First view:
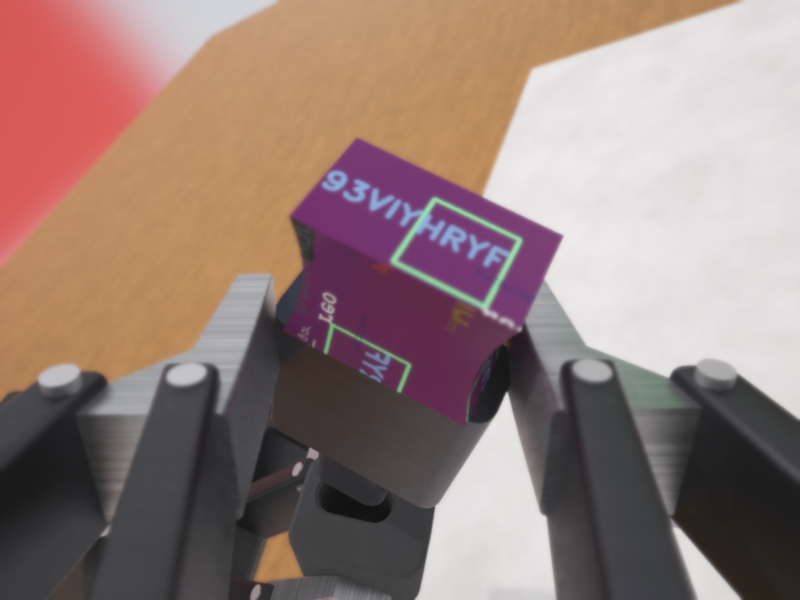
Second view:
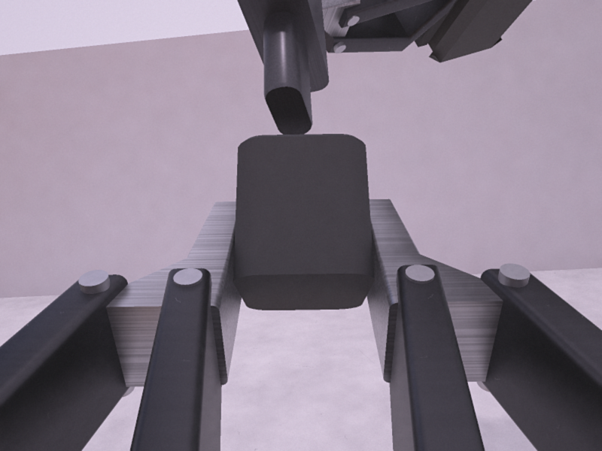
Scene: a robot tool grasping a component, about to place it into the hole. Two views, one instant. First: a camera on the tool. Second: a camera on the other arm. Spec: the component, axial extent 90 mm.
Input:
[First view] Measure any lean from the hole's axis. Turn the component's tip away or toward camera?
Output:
toward
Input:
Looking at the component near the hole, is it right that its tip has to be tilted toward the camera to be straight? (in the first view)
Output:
Yes
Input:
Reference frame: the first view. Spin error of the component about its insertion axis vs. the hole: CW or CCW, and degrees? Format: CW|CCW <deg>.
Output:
CW 13.0
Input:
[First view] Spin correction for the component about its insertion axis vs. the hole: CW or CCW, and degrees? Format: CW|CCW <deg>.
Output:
CCW 13.0
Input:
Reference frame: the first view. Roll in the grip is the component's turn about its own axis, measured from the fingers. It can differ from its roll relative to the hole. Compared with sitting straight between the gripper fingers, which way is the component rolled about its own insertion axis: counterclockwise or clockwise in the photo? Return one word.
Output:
clockwise
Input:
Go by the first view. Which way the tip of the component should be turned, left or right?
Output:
It should be turned to the right.
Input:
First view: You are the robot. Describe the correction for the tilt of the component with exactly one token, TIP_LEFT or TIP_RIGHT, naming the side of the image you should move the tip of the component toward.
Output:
TIP_RIGHT
